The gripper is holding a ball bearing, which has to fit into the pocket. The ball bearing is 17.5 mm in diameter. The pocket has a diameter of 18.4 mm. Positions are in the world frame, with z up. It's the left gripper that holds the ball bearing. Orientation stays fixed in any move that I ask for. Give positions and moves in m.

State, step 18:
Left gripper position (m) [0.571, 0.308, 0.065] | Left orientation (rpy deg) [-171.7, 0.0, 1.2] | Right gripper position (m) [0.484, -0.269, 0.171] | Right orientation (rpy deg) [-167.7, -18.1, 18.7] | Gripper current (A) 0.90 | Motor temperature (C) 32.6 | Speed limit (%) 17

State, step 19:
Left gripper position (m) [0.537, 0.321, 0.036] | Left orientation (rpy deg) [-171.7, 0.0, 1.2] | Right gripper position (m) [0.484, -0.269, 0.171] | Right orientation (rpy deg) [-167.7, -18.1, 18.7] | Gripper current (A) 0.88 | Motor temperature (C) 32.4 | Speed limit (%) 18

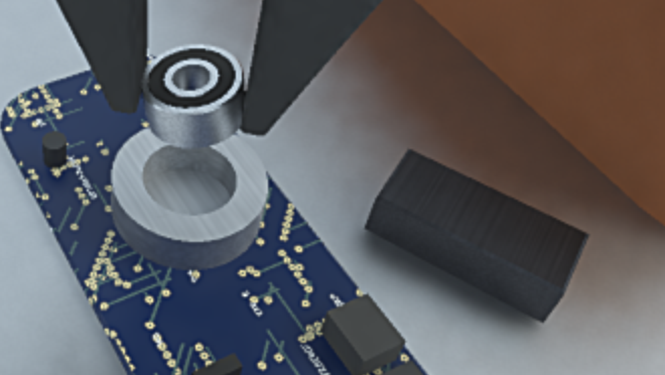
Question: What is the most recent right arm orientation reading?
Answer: [-167.7, -18.1, 18.7]

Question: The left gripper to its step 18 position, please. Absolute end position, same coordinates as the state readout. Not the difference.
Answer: [0.571, 0.308, 0.065]

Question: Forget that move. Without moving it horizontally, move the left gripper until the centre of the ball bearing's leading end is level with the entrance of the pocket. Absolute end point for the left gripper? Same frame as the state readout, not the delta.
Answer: [0.537, 0.321, 0.016]
